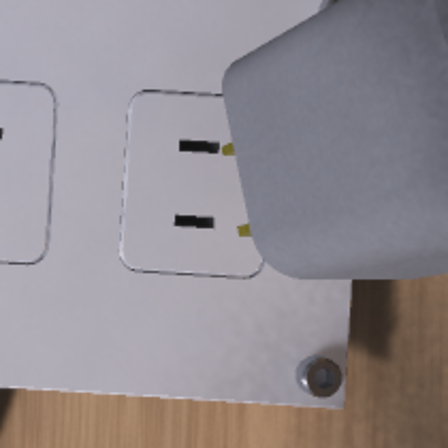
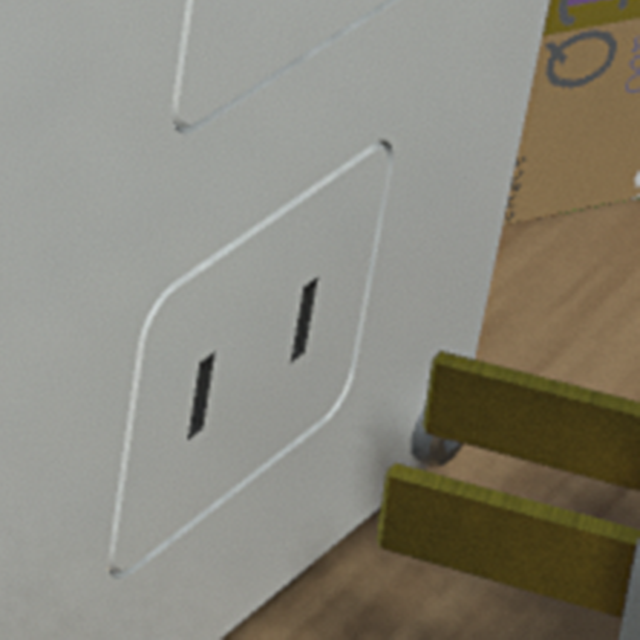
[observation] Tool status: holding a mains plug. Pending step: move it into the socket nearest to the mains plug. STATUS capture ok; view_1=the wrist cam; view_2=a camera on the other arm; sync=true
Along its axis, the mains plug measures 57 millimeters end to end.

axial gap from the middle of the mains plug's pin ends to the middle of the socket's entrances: 12 mm
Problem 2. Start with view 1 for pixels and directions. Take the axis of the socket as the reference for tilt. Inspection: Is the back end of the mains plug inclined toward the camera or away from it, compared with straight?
The back end is inclined 4° toward the camera.
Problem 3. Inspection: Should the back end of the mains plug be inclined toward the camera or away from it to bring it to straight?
The back end should be inclined 4° away from the camera.
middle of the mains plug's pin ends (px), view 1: (248, 191)
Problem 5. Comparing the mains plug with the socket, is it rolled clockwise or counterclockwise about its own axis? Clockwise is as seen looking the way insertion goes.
counterclockwise
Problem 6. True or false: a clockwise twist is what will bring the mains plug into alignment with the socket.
True
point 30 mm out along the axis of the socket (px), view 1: (329, 203)
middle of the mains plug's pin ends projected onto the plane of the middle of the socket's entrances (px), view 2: (252, 366)
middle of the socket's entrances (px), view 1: (196, 184)
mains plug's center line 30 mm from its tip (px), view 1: (394, 139)
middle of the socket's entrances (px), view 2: (253, 357)
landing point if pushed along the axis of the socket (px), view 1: (201, 184)
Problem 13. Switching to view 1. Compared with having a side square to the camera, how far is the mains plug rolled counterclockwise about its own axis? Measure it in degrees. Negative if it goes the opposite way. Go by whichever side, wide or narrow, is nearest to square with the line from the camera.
-19
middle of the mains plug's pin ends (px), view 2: (405, 446)
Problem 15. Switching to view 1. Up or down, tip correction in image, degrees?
Up 18°
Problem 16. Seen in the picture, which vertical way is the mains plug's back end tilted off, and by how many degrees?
Up, 18°
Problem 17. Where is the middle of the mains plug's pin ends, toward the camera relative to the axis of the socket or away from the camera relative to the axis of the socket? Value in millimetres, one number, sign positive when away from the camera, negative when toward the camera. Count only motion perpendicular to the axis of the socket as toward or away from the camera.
1
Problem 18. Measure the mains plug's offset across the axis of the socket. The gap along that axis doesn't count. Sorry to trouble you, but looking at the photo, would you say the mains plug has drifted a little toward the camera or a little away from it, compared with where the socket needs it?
away
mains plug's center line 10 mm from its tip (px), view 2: (558, 488)
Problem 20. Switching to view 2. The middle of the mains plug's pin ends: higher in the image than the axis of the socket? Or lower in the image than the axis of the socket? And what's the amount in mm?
lower, 1 mm
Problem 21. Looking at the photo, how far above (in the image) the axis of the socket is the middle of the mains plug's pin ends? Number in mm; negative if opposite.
-1
